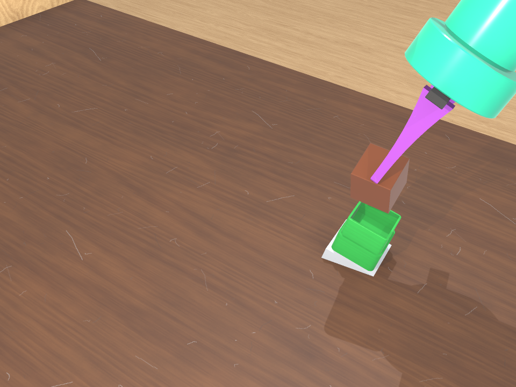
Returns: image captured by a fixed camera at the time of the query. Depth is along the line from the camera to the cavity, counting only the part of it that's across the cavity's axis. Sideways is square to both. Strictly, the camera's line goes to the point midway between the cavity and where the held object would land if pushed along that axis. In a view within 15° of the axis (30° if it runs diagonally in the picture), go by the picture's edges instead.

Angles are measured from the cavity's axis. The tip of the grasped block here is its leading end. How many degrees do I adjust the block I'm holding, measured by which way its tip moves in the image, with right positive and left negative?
-12°
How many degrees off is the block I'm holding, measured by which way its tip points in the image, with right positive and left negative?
12°
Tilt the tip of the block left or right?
Left
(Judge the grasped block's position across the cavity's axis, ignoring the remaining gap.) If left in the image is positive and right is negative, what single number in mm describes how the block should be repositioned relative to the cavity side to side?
-8.1 mm
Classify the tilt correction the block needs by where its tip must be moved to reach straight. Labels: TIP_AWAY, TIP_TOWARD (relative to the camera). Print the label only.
TIP_TOWARD
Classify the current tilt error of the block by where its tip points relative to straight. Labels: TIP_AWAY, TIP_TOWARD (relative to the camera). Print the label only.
TIP_AWAY
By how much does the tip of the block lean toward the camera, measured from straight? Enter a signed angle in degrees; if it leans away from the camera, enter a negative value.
-21°
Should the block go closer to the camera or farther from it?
Farther
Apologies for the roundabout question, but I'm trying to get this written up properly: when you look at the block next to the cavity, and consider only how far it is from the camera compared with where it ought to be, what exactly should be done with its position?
Move it farther from the camera
